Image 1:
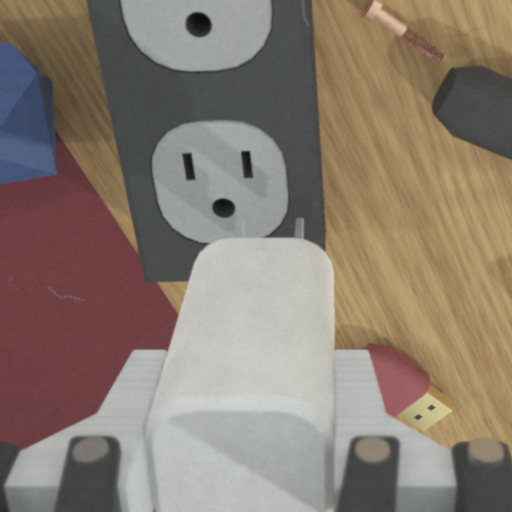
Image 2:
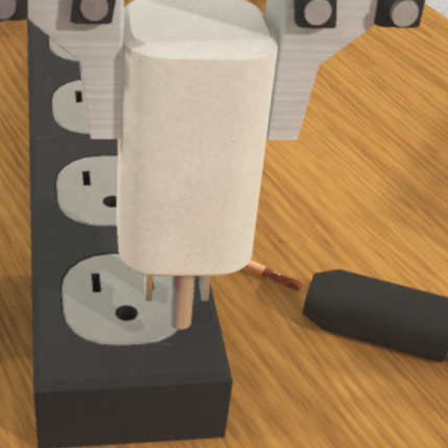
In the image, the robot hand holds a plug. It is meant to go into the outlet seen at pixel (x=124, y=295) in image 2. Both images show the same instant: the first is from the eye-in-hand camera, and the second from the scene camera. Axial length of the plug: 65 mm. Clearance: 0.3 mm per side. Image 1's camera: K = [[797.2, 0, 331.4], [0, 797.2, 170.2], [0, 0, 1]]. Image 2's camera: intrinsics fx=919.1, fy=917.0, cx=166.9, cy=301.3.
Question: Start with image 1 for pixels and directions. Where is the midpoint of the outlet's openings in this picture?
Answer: (220, 185)
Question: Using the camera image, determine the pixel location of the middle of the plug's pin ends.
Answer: (271, 250)
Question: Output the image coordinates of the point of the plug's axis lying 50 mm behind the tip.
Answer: (250, 406)
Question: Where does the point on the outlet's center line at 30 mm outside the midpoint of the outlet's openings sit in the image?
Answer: (200, 268)
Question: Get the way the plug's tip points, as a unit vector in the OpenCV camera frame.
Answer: [0.00, -0.42, 0.91]
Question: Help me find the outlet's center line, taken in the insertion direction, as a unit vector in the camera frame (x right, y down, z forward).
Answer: [0.01, -0.50, 0.86]
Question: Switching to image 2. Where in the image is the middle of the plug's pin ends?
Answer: (177, 307)
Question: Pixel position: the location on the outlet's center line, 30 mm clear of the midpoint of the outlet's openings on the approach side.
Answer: (126, 193)
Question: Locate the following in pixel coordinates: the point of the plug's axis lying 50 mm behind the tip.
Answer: (192, 100)
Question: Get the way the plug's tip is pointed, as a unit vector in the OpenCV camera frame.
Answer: [-0.05, 0.79, 0.61]
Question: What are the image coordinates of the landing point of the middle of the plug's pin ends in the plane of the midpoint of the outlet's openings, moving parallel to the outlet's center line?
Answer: (175, 331)
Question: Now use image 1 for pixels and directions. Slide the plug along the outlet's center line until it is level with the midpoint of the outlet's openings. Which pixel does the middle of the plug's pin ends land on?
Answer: (273, 231)
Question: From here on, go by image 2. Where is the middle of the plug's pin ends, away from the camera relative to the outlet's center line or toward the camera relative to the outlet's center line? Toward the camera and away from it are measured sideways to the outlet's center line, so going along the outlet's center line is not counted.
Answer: Toward
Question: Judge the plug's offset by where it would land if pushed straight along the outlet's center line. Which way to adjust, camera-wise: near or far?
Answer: Far.
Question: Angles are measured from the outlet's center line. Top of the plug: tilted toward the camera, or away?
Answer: Away
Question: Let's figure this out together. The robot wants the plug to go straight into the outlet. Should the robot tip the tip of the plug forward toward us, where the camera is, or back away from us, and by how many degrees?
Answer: Back away from us, 5.6 degrees.
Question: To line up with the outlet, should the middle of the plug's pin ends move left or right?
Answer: Left
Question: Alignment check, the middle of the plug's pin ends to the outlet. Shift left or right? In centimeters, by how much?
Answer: Left, 1.23 cm
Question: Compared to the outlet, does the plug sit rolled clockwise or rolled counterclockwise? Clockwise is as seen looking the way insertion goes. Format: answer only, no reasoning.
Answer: Clockwise
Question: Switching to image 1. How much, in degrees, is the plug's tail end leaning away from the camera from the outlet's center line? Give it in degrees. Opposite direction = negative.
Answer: -5.6
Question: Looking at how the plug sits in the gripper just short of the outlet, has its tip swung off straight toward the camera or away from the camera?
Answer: Its tip has swung 5.6° away from the camera.
